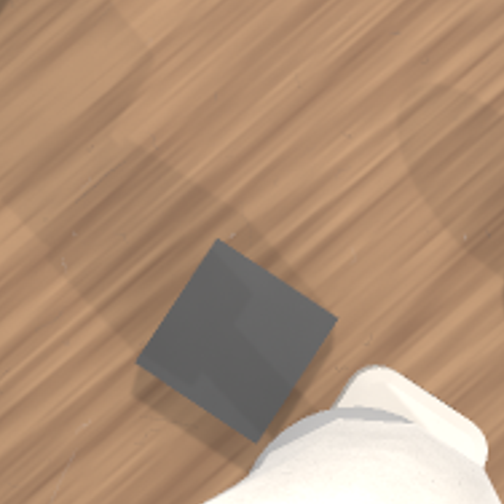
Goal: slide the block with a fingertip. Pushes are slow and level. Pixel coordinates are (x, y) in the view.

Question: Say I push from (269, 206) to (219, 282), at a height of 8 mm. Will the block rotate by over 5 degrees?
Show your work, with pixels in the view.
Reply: In the view, it goes mostly down.
The center of mass is at (237, 339).
The push's line passes left of the center of mass.
Pushing down, left of the center of mass, turns it counterclockwise.
Answer: Yes.
